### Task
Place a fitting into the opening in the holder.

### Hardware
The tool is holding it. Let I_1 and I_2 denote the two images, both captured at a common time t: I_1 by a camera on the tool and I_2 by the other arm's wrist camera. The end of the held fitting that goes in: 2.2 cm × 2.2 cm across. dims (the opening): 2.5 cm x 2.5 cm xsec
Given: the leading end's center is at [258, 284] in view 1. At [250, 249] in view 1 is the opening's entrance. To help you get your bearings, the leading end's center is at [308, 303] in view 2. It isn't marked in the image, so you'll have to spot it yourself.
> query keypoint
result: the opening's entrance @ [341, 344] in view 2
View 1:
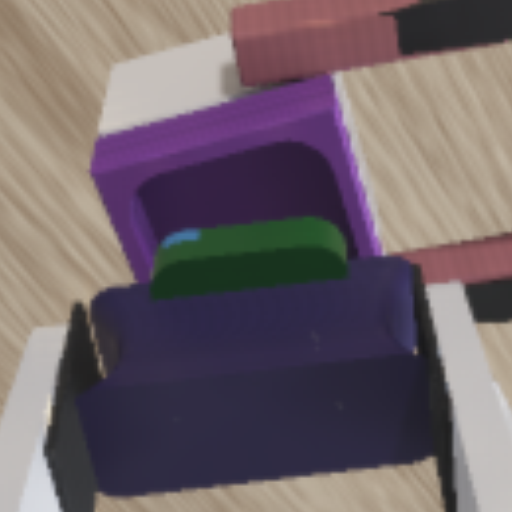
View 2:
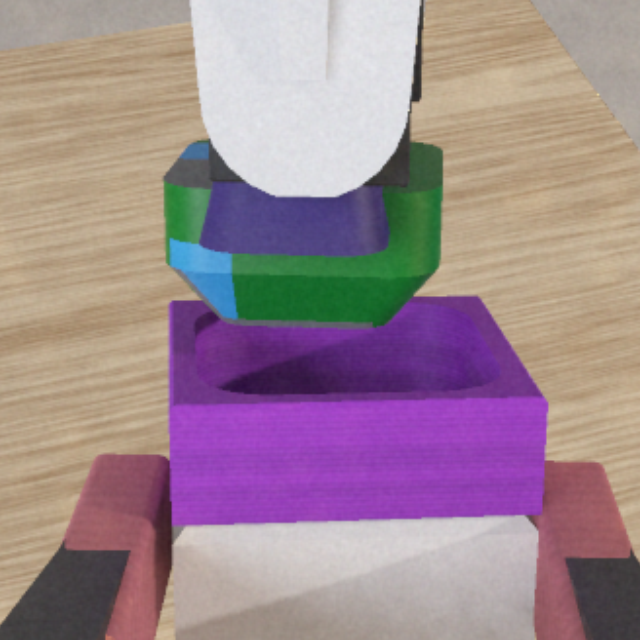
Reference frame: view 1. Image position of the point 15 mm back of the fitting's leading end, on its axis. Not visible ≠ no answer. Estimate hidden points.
[259, 352]
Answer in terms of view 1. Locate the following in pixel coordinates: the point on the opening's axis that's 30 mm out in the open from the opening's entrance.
[251, 389]
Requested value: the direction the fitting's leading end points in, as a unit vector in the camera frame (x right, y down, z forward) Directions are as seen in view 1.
[-0.09, -0.60, 0.80]
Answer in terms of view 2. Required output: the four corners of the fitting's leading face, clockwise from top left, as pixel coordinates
[236, 279], [394, 283], [389, 329], [215, 324]
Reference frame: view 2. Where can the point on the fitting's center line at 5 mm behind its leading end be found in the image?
[309, 245]
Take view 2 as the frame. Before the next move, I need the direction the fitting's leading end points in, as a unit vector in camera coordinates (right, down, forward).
[-0.01, 0.94, 0.35]
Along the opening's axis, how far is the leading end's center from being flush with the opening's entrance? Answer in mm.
4 mm
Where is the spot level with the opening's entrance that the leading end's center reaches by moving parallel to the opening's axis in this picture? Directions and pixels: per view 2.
[308, 345]
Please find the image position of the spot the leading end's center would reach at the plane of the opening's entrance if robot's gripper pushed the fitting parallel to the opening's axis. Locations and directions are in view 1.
[258, 269]
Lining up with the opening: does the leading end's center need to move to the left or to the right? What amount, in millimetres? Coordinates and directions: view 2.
3 mm right
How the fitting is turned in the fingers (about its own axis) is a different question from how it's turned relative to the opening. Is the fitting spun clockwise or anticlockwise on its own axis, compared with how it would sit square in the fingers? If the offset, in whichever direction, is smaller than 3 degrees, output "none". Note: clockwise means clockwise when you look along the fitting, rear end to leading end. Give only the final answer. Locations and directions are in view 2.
none
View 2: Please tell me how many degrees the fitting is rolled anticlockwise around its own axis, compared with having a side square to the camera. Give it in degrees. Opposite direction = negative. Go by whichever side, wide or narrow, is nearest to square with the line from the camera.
-4
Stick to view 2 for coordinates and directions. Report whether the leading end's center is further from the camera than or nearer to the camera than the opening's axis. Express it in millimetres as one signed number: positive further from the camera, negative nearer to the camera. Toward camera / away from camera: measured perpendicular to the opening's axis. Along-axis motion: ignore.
0
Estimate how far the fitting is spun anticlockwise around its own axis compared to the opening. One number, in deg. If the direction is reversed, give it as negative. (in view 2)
-9
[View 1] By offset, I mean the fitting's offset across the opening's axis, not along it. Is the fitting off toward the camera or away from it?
away
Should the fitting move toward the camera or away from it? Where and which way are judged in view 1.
toward
